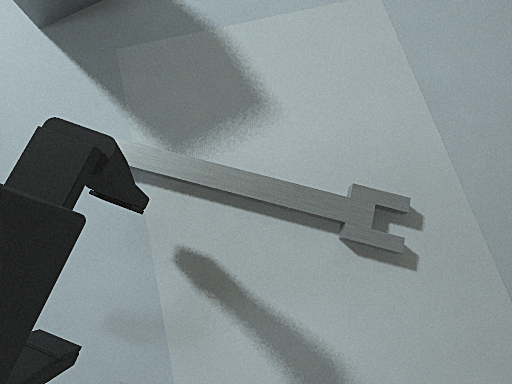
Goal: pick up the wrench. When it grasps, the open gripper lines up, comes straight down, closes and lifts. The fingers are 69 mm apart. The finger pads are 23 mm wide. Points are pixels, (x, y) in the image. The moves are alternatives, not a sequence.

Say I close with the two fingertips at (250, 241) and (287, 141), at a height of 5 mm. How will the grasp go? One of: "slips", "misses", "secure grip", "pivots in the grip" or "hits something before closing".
secure grip

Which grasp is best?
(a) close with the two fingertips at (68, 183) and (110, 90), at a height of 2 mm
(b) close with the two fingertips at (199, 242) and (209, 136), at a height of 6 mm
(b)

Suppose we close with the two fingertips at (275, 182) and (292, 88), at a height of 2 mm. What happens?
A finger hits the wrench on the way in.

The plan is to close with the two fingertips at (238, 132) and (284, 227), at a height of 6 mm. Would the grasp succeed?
Yes.

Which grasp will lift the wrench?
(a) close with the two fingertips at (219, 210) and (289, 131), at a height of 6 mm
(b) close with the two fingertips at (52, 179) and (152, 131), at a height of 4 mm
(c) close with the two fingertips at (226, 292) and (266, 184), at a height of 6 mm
(a)

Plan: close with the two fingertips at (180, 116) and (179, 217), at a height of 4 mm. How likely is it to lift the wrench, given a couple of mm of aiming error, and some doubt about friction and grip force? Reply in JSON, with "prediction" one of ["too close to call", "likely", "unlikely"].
{"prediction": "likely"}

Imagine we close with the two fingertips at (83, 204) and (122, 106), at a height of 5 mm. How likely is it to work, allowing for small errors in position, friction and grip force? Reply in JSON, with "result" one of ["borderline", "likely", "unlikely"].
{"result": "borderline"}
